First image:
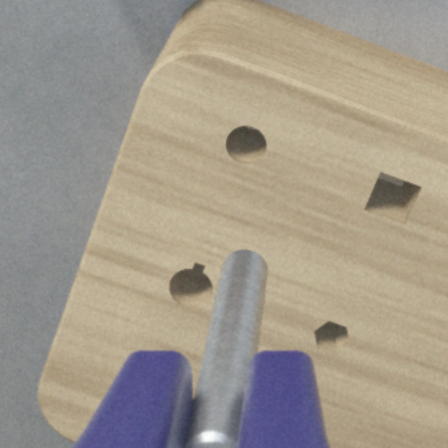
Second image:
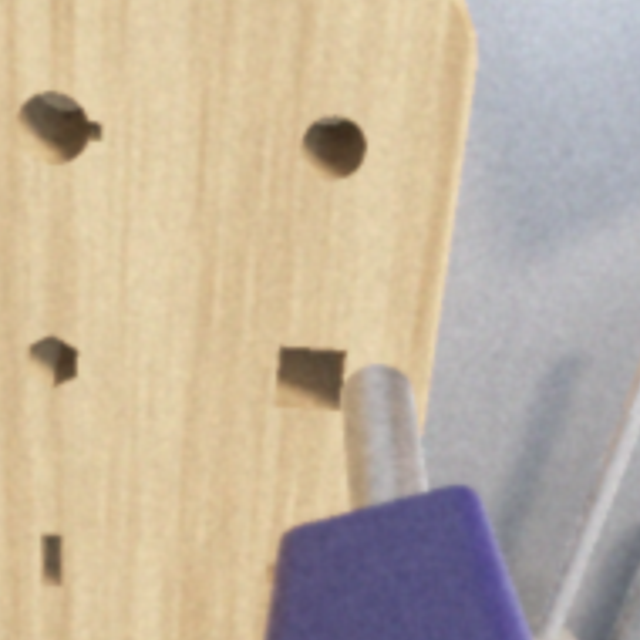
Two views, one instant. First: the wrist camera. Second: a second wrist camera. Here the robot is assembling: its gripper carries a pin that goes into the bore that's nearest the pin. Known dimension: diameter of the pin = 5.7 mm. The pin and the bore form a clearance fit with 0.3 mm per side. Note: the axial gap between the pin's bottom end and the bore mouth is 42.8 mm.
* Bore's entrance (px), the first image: (246, 145)
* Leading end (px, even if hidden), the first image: (245, 268)
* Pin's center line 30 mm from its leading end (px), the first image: (221, 412)
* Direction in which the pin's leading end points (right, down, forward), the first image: [0.00, -0.34, 0.94]
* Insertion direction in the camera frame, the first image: [0.02, -0.34, 0.94]
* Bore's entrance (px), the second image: (333, 148)
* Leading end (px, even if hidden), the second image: (376, 393)
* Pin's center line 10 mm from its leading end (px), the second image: (384, 460)
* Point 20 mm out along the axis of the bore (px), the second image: (341, 232)
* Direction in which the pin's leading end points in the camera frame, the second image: [0.00, -0.62, 0.79]
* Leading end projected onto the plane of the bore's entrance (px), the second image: (352, 184)
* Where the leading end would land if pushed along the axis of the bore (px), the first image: (271, 140)
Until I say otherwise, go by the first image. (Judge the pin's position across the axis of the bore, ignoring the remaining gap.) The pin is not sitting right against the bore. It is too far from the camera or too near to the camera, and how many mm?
Too near to the camera, by 1.7 mm.
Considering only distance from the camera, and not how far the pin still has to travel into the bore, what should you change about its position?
Move it farther from the camera
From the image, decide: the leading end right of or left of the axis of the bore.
Right
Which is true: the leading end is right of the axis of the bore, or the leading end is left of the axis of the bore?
Right
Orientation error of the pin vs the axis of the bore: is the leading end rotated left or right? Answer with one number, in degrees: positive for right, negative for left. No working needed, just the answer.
-1
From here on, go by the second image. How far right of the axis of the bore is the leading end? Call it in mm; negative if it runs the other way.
1.4
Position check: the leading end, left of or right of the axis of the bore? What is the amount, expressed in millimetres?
Right, 1.4 mm
